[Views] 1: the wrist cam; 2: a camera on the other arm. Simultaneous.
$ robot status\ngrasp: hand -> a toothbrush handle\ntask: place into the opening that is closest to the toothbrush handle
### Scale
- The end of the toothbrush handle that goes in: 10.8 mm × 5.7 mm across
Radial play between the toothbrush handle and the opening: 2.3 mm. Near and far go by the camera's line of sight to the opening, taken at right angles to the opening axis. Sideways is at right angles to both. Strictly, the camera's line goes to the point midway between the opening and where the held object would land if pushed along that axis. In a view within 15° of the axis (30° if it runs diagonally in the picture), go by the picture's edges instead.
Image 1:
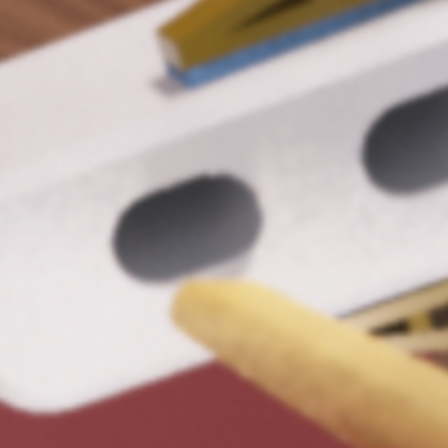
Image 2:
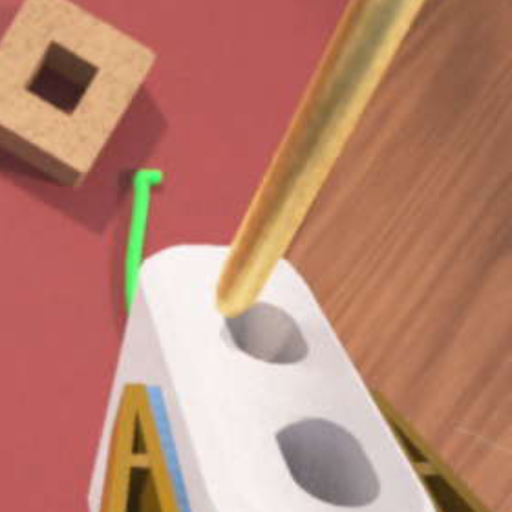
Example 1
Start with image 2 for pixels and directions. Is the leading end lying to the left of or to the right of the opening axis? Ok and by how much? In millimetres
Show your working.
Leading end at [229, 301], opening at [264, 330]
Gap along the axis ≈ 4.5 mm
Pushed straight in, it lands at [220, 328]
Its miss has a component of 42.6 px to the left
Scale that way ≈ 7.53 px/mm
Offset = 42.6 / 7.53 = 5.7 mm
=> 5.7 mm left

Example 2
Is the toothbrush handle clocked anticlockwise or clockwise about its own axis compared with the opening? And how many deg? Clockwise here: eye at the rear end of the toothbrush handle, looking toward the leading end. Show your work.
Across its leading end, its midline runs from [216, 297] to [241, 306]
Matched to the opening, that would run from [216, 300] to [241, 302]
So it's rolled about 23° clockwise
=> 23 degrees clockwise

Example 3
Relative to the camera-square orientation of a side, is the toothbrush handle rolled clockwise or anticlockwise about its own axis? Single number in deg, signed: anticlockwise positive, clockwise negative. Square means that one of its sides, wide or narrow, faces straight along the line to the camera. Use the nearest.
+6

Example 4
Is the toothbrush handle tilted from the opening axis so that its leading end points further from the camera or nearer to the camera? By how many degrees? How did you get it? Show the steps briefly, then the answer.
If it were straight, the toothbrush handle would be seen about 59° from end-on
It's seen about 51° from end-on
Its rear end leans 59 - 51 = 8° nearer to the camera, so its leading end points further from the camera
=> 8 degrees further

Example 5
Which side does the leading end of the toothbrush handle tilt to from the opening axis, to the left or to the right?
left
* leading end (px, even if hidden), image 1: [210, 302]
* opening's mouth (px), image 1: [187, 231]
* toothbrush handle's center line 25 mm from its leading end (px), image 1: [296, 350]
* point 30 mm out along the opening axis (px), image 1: [234, 324]
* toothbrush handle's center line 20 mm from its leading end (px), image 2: [292, 179]
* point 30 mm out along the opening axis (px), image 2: [340, 120]
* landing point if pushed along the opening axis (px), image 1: [203, 288]
